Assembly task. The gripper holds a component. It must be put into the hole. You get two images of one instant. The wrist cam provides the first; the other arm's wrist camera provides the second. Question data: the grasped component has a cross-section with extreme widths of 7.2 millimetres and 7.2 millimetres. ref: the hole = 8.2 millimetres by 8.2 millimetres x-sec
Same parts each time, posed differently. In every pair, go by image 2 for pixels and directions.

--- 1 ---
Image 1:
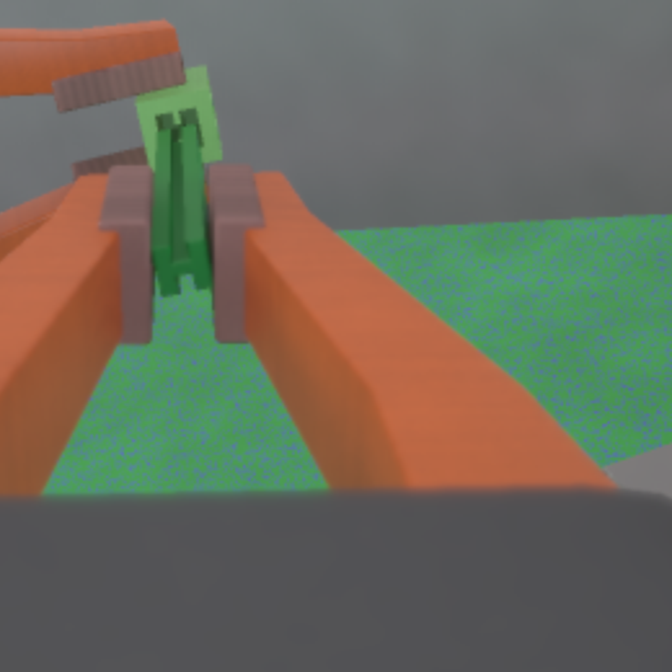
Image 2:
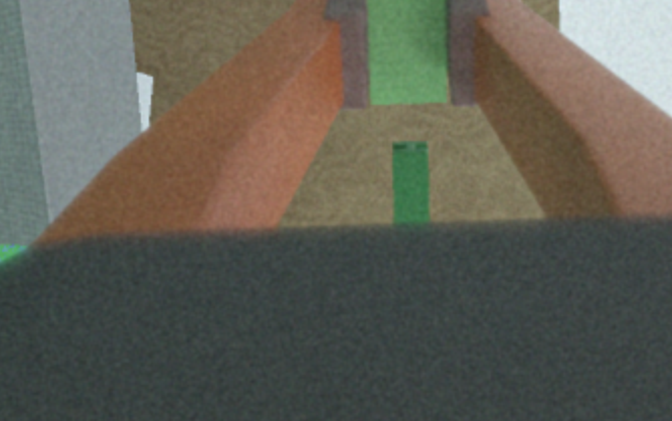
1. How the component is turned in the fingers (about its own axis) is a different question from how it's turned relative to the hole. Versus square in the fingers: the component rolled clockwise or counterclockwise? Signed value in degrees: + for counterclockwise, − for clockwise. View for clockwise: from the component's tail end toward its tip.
11

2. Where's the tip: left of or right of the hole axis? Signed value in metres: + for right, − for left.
0.0000

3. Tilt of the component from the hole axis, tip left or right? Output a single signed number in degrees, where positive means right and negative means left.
0

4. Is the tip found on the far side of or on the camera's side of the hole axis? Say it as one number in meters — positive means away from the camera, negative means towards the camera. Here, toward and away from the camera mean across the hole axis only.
0.0000

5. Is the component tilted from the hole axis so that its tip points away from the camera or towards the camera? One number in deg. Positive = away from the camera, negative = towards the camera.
0

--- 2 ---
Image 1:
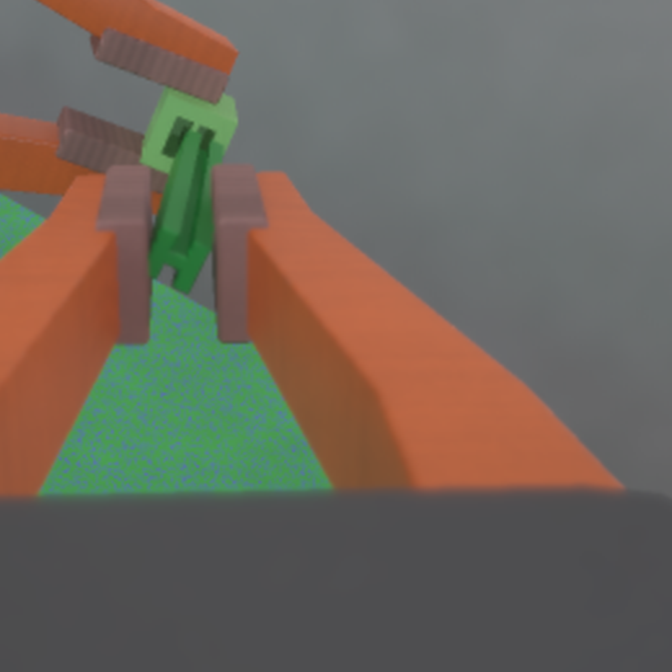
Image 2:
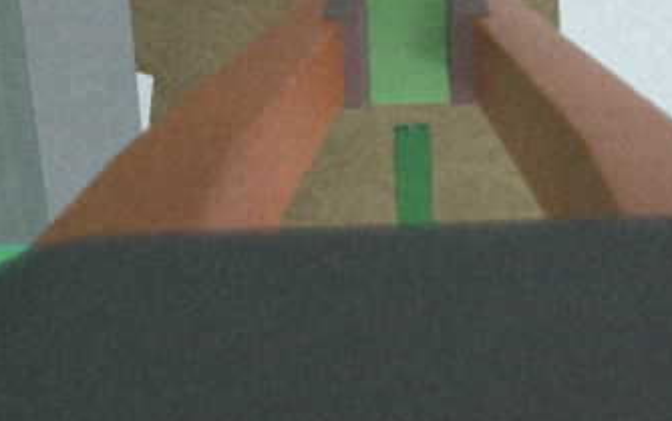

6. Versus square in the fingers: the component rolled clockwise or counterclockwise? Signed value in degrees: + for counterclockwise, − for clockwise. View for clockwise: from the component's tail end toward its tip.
-26

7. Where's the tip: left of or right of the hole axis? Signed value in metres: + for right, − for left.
0.0005

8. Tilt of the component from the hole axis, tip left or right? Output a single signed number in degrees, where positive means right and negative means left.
0

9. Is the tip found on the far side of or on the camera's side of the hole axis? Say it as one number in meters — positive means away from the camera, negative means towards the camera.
0.0018

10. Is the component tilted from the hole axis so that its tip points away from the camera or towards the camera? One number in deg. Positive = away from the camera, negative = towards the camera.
3

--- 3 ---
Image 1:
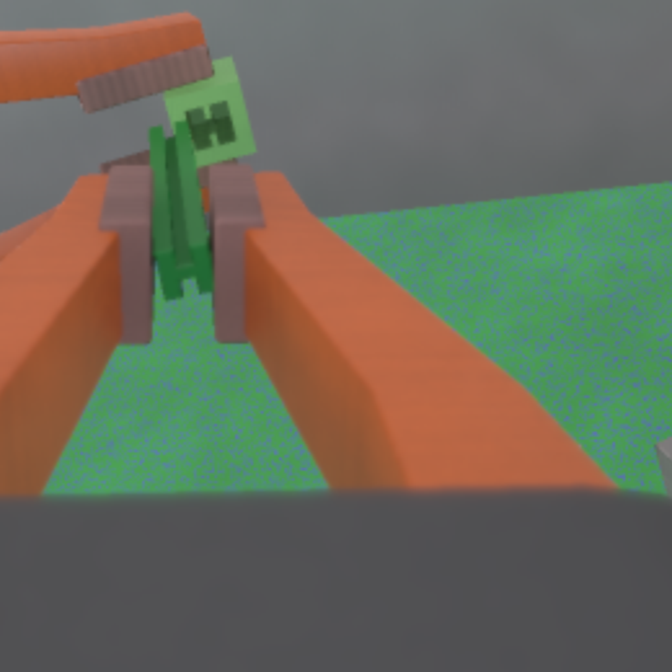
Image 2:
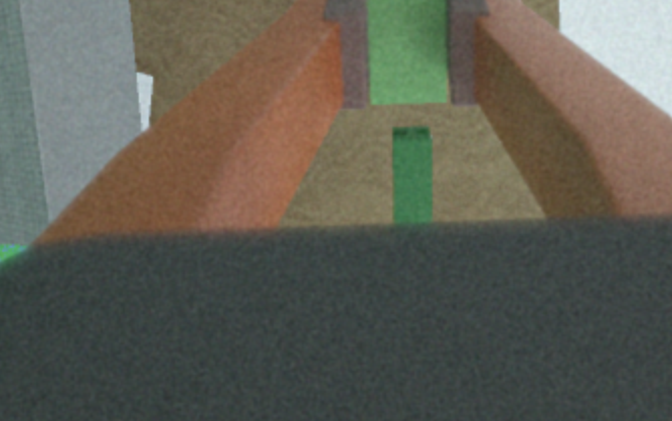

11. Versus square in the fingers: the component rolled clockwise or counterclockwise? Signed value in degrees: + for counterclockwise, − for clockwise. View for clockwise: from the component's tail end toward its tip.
11

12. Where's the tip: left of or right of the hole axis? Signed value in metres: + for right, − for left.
0.0004

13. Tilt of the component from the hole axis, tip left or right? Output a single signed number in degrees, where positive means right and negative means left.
1

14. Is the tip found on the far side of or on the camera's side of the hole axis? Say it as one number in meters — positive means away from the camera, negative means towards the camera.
-0.0076

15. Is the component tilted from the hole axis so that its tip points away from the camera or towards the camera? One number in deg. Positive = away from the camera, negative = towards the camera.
-1

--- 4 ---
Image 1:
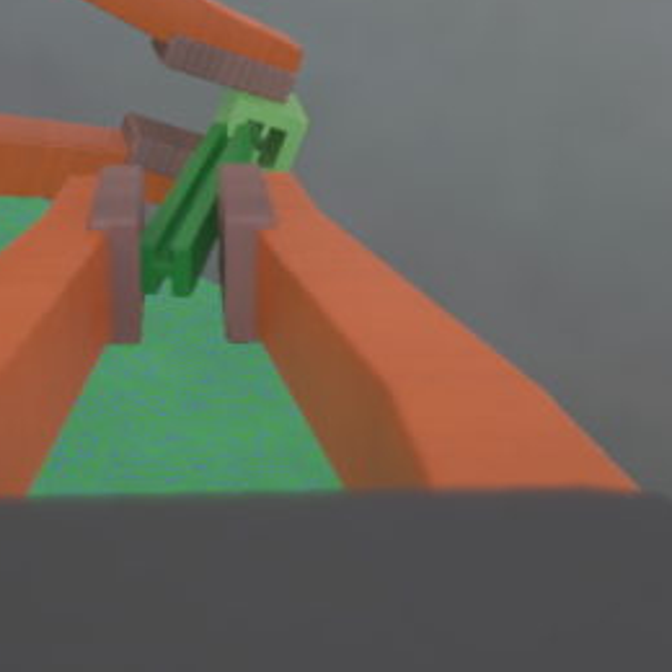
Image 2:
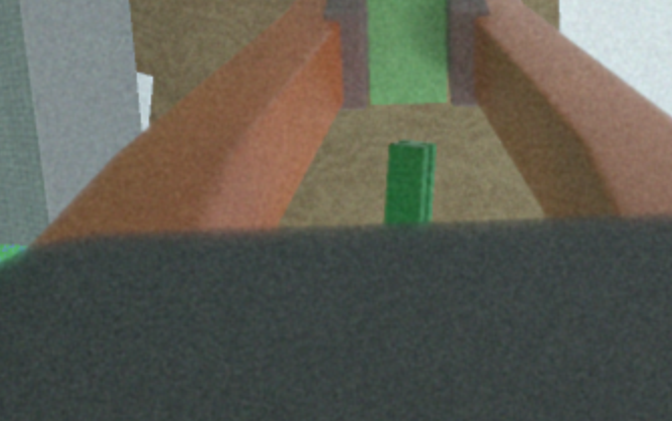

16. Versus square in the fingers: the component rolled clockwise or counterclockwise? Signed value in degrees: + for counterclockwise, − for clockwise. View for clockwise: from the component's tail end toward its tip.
0

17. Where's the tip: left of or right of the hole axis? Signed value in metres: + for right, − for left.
0.0006

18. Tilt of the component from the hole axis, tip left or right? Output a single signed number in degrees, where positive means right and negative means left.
5

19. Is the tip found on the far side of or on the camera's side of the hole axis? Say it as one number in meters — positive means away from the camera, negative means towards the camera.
-0.0062

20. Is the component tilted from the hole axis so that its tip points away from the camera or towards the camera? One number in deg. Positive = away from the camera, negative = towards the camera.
10

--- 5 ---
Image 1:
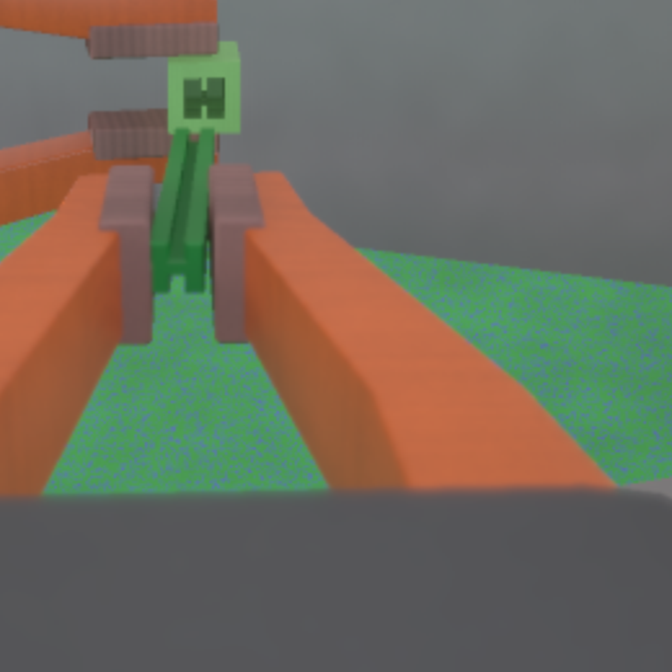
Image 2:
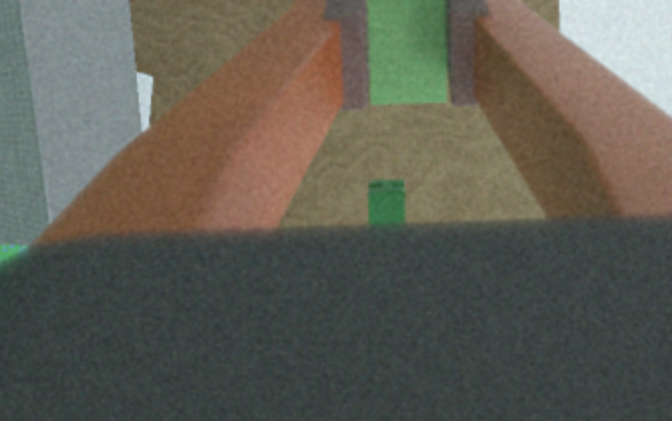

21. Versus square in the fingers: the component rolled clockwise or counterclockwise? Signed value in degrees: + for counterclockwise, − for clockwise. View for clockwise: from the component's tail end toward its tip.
0

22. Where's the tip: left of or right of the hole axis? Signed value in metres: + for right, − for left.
-0.0049

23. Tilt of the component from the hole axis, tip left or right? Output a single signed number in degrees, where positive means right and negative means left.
0

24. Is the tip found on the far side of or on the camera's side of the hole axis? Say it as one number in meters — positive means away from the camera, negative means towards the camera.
-0.0017

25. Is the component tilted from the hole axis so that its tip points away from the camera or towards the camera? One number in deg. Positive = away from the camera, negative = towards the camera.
2
